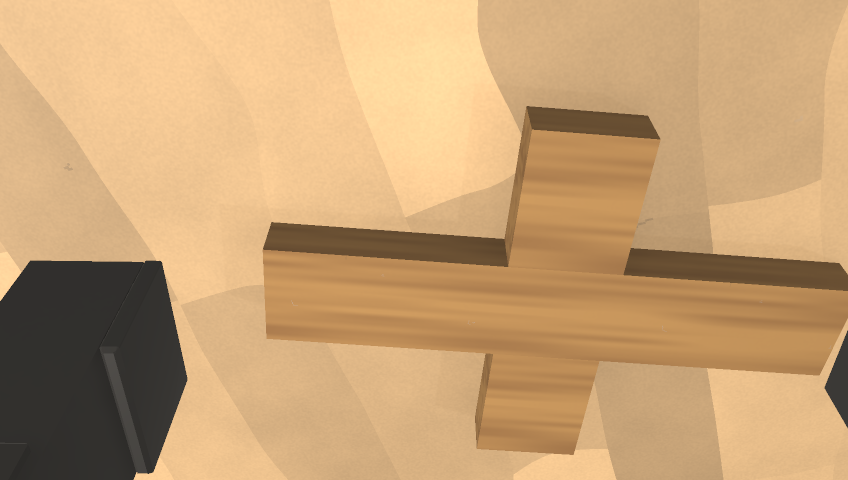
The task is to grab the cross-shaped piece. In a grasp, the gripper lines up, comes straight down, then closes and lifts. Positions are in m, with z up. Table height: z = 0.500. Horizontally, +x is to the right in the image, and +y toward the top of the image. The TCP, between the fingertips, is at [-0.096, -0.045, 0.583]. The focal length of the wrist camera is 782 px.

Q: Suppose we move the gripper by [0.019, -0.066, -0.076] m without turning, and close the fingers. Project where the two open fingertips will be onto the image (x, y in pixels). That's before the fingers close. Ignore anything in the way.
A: [386, 330] and [708, 335]

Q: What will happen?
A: A finger hits the cross-shaped piece on the way in.
